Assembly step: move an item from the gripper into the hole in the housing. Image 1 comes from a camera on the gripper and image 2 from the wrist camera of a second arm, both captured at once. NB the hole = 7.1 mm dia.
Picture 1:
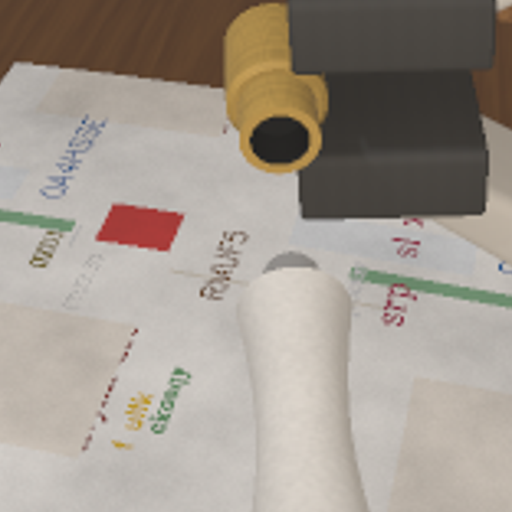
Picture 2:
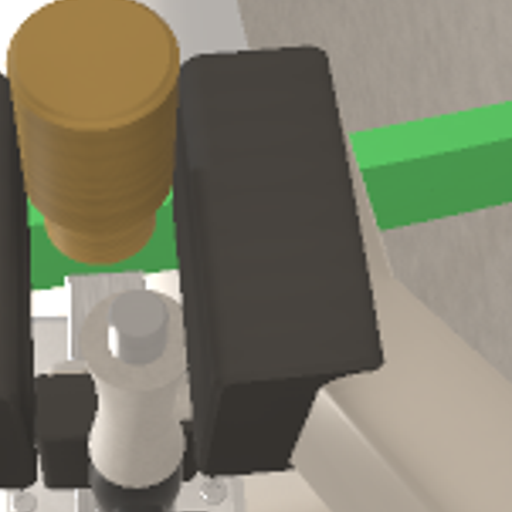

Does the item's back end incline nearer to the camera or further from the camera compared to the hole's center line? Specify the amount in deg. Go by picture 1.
0°
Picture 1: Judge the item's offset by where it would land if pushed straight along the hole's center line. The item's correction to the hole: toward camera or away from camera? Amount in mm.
Toward camera, 3.4 mm.
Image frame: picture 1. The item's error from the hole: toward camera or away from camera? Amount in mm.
Away from camera, 3.4 mm.
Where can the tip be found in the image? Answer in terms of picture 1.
(291, 270)
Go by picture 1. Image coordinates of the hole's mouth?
(280, 140)
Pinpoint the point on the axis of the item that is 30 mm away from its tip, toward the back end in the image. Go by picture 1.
(307, 482)
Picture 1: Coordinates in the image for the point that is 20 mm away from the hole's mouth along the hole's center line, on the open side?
(289, 245)
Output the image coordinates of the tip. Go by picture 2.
(138, 312)
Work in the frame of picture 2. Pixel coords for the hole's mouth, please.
(100, 216)
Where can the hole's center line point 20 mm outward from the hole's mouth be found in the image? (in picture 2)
(104, 313)
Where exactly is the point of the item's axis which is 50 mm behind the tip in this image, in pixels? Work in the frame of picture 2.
(136, 468)
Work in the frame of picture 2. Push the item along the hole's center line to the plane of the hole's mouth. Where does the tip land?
(138, 214)
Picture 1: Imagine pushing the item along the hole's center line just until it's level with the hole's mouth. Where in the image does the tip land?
(282, 163)
